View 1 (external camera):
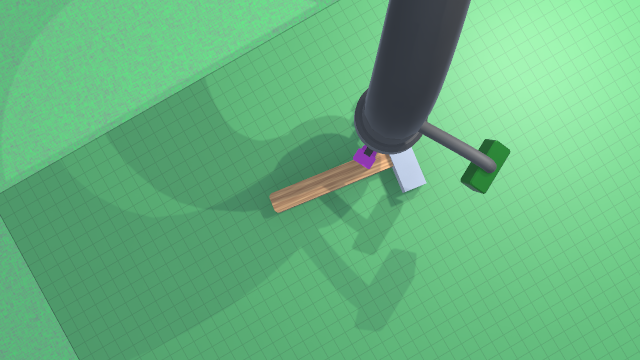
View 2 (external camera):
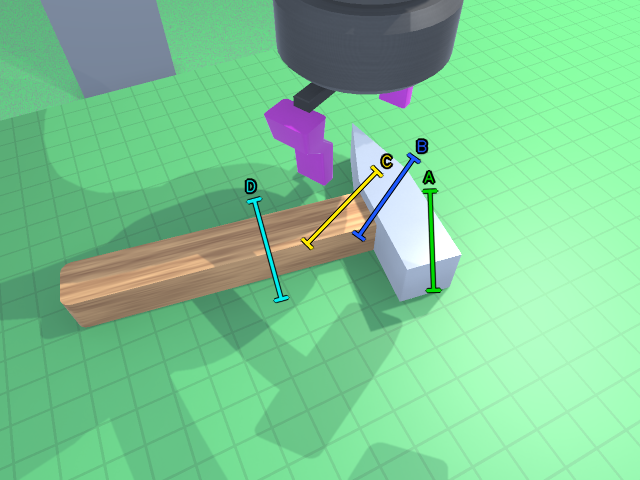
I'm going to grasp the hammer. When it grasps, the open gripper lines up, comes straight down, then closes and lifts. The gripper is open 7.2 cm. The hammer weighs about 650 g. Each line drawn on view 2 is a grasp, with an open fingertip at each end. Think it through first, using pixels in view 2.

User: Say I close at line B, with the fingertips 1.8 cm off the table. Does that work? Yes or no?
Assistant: Open fingertips: (358, 235) and (413, 158)
Way in: a finger hits the hammer at (344, 225).
Answer: No
